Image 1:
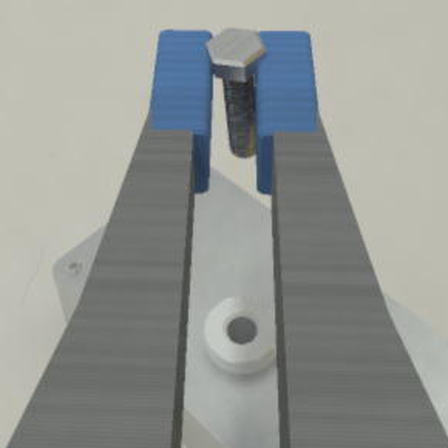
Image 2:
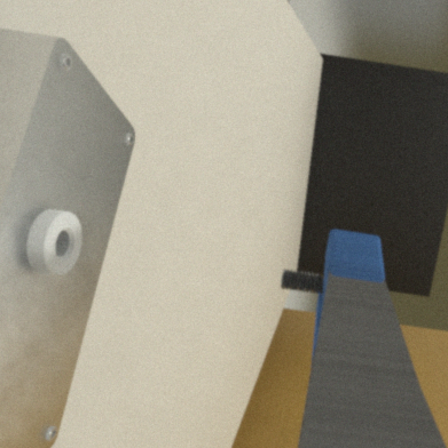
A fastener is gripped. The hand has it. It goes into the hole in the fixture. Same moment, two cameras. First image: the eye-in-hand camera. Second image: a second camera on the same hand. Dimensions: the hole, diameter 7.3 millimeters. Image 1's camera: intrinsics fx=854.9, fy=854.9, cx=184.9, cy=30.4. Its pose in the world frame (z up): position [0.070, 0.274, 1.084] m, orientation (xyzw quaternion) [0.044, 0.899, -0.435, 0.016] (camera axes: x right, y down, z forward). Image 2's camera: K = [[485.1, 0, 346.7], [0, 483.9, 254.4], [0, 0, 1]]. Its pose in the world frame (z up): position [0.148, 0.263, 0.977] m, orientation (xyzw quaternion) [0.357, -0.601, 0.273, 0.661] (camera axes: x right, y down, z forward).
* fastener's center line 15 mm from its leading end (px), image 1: [239, 93]
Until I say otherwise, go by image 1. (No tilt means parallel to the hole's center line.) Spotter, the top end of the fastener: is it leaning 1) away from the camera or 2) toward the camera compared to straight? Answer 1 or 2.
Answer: 2
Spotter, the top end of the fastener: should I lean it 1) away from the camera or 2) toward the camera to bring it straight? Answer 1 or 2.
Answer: 1
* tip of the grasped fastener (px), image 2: [282, 278]
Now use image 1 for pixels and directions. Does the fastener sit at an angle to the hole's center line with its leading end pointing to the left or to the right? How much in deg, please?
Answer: right, 2.1°
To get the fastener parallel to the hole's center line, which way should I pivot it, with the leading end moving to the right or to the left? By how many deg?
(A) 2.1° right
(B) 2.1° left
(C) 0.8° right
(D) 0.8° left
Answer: B
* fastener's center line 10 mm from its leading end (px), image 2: [317, 283]
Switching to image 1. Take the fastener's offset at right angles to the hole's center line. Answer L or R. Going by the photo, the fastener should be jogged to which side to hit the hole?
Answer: L
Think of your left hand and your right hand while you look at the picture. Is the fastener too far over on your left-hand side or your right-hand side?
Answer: It's too far over on the right-hand side.
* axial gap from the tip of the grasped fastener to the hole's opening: 60 mm
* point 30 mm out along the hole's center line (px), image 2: [174, 259]
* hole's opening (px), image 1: [241, 328]
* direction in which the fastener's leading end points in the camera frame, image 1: [0.10, 0.75, 0.66]
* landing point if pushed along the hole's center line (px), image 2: [69, 248]
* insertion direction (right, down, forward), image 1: [0.07, 0.78, 0.62]
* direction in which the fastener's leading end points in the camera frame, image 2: [-0.99, -0.14, 0.04]
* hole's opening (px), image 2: [65, 244]
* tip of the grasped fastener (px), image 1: [244, 147]
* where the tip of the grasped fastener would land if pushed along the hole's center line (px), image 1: [250, 323]
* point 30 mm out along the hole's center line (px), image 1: [238, 249]
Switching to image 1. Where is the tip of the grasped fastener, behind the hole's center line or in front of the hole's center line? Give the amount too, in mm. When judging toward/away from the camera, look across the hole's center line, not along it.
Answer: behind, 1 mm
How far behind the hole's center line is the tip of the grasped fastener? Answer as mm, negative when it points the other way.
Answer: +1
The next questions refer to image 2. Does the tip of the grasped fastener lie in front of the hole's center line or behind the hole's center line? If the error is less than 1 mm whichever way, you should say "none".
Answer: behind
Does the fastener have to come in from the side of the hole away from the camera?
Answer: Yes
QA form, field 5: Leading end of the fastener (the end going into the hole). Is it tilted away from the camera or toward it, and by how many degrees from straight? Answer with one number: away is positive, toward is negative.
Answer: 3.6°
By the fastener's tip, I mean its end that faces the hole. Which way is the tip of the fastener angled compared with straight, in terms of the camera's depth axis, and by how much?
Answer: Away from the camera, 3.6°
